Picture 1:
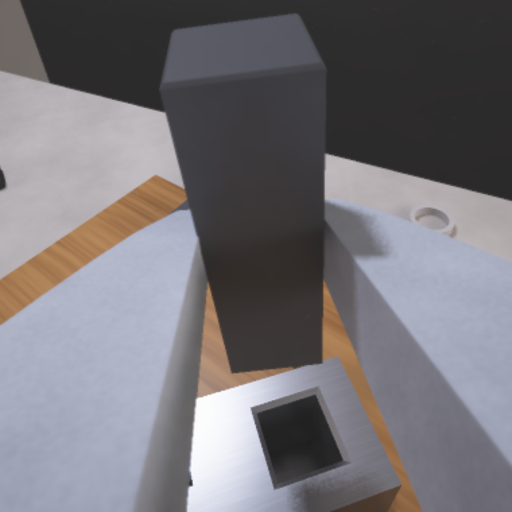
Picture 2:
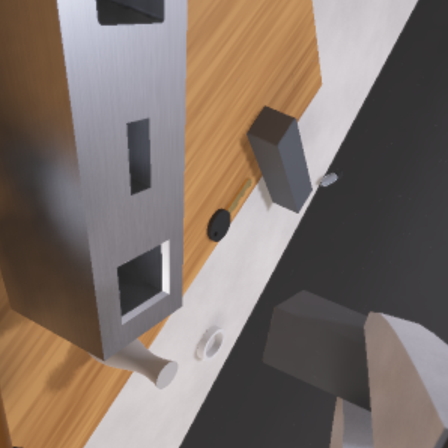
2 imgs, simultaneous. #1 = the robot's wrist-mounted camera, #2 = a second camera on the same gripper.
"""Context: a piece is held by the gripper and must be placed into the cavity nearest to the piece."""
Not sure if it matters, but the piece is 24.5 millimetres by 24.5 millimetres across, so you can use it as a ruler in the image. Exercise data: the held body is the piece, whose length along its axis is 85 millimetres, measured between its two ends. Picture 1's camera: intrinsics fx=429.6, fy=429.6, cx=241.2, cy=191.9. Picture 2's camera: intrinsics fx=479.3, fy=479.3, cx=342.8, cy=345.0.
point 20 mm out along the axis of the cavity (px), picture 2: (184, 301)
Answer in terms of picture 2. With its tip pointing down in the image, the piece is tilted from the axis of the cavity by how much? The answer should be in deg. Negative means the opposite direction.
+3
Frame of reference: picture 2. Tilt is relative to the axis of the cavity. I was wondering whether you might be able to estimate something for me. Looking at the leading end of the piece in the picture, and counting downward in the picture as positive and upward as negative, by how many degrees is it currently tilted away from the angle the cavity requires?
+3°
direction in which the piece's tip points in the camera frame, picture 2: [-0.90, -0.39, 0.21]
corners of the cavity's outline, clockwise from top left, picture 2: (121, 269), (165, 245), (166, 292), (125, 319)
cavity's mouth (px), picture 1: (298, 433)
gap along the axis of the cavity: 63 mm
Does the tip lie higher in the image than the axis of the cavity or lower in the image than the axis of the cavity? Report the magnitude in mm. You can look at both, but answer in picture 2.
higher, 10 mm
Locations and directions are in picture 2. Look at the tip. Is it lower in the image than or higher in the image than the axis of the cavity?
higher
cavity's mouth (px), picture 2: (145, 282)
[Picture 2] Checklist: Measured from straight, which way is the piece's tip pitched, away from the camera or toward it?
The tip is pitched 2° away from the camera.
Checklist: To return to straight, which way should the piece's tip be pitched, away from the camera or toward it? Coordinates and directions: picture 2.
The tip should be pitched 2° toward the camera.
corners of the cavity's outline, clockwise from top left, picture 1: (256, 411), (315, 392), (344, 458), (277, 481)
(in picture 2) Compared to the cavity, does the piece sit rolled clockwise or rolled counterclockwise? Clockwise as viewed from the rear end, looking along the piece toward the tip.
clockwise
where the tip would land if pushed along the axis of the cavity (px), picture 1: (273, 422)
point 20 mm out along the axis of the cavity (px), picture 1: (299, 409)
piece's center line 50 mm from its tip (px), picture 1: (256, 201)
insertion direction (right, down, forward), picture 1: [0.05, 0.77, 0.63]
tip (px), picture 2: (282, 324)
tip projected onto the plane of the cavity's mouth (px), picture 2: (155, 261)
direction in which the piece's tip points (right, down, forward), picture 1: [0.11, 0.77, 0.63]
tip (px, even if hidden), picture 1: (272, 330)
